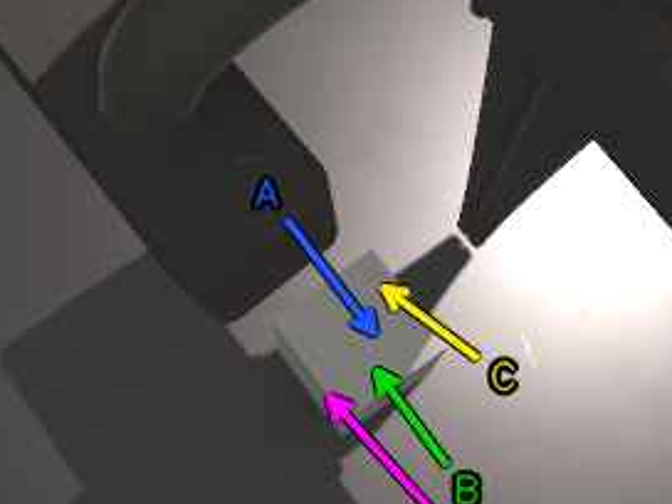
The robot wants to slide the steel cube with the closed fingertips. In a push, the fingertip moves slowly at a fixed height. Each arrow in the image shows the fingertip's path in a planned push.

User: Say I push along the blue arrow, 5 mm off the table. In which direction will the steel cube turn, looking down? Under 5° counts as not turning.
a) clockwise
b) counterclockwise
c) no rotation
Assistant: a
